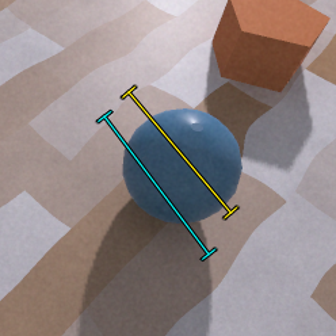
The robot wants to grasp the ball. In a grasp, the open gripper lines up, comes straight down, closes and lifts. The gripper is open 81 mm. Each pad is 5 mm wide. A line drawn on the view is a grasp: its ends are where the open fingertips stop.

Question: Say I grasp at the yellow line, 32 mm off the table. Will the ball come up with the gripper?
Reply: Yes.
